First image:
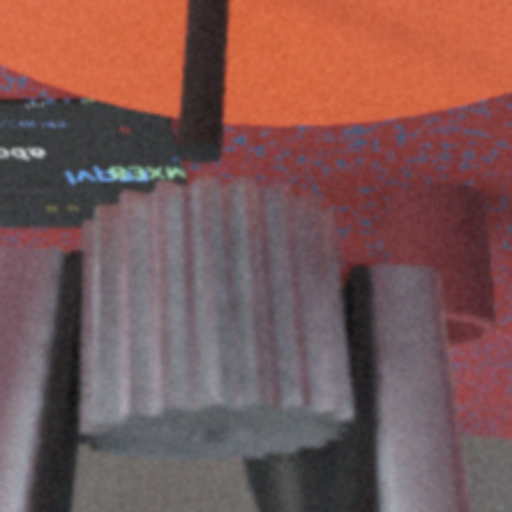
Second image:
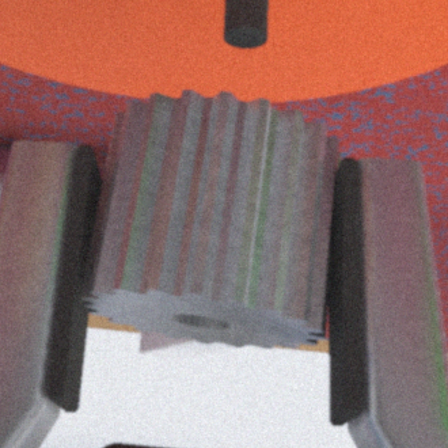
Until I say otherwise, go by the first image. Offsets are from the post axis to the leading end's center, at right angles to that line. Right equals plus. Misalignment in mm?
2 mm

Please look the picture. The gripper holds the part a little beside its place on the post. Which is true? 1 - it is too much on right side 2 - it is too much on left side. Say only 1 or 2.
1

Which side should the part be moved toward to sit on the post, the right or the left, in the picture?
left

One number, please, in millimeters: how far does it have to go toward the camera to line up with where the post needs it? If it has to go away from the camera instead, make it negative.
-4 mm

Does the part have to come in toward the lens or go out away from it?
out

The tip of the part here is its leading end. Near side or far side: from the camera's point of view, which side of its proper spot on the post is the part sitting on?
Near side

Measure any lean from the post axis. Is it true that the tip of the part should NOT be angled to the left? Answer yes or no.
yes
